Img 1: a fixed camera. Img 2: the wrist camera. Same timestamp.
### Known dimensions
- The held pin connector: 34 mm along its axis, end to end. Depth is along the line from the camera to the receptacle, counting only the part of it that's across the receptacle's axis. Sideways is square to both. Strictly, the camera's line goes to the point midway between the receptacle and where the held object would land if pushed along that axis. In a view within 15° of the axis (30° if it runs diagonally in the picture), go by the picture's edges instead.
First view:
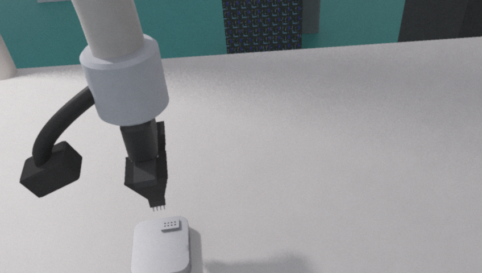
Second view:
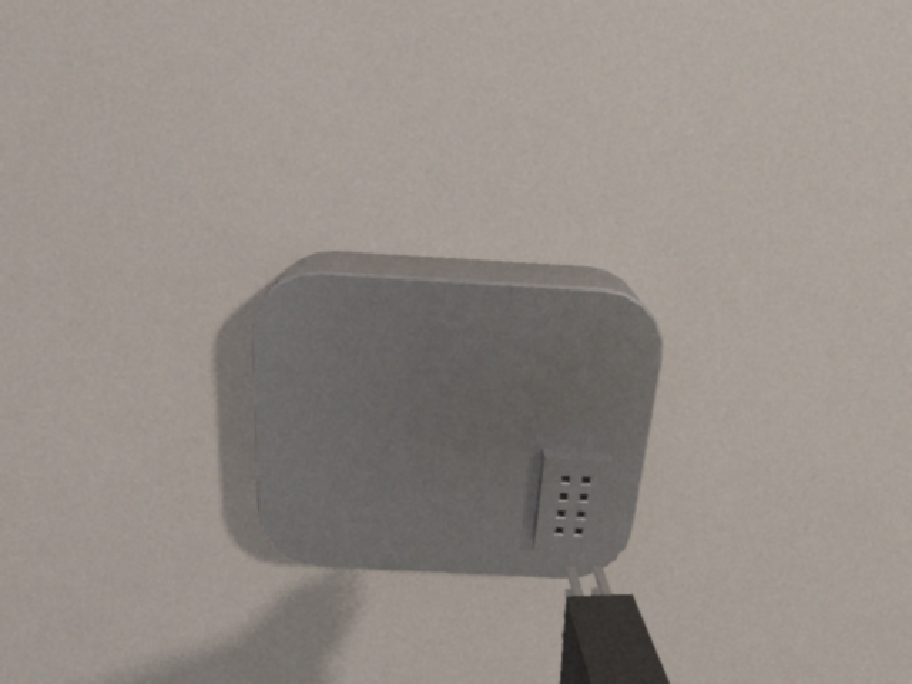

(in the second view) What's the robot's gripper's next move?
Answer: Tilt the held pin connector's rear end 3° left, pivoting on its tip. Roll it 3° clockwise, as seen from its rear end. Shift the held pin connector 2.4 mm right and 6.3 mm away from the camera. Then push it straight in.
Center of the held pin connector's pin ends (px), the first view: [159, 208]
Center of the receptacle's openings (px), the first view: [170, 224]
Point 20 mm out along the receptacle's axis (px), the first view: [166, 211]
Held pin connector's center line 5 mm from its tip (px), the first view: [158, 205]
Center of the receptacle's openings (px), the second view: [572, 506]
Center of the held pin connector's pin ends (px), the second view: [581, 601]
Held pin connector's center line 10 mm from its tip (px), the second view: [599, 660]
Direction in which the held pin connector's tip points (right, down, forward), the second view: [-0.06, -0.35, 0.93]
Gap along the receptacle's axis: 30.5 mm
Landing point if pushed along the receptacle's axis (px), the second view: [551, 479]
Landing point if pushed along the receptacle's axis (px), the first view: [164, 228]
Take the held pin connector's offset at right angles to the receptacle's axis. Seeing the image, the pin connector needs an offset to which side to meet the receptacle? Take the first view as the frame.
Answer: The right
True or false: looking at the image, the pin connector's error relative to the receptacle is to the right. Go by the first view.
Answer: False
